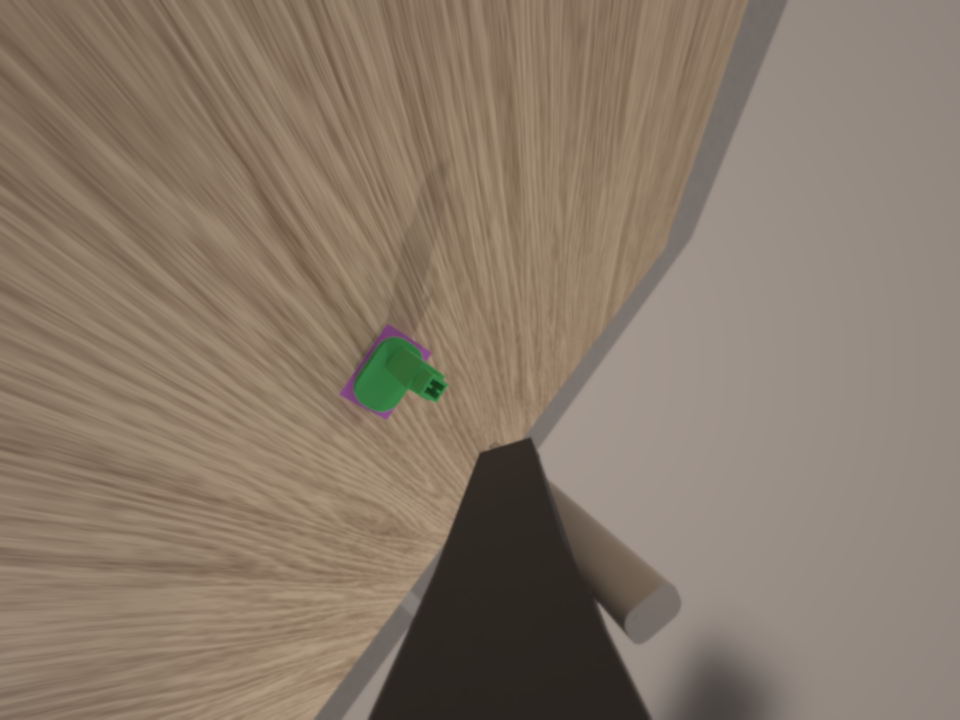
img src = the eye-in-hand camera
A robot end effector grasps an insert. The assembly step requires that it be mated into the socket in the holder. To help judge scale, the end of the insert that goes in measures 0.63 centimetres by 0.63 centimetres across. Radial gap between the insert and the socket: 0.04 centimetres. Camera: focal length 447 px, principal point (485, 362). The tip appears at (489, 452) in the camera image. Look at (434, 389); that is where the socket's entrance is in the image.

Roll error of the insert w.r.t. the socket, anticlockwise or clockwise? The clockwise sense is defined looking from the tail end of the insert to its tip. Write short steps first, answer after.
Across its tip, its midline runs from (484, 456) to (495, 448)
Matched to the socket, that would run from (486, 458) to (493, 446)
So it's rolled about 27° clockwise
Answer: clockwise
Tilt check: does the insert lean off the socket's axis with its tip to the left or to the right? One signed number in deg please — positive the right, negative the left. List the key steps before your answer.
Tip at (489, 452)
50 mm back along its center line: (574, 536)
If it were straight, that would be at (600, 554)
The difference has a component of 27.5 px to the left
At about 4.06 px/mm, that's 27.5 / 4.06 = 6.8 mm
Its tail end leans asin(6.8 / 50) = 8° that way, so its tip points to the right
Answer: 8
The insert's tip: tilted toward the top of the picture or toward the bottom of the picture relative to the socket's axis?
down
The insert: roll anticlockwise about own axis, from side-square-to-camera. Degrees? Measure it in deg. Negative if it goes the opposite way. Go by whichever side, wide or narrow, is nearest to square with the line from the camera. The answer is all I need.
-14
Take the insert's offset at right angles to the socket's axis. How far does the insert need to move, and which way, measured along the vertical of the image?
2.8 mm toward the bottom
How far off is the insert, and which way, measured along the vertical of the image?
2.8 mm toward the top
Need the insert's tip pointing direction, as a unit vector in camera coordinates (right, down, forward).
[-0.34, -0.15, 0.93]
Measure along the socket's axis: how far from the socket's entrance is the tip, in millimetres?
66.2 mm
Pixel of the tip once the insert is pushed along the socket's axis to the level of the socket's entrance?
(417, 386)
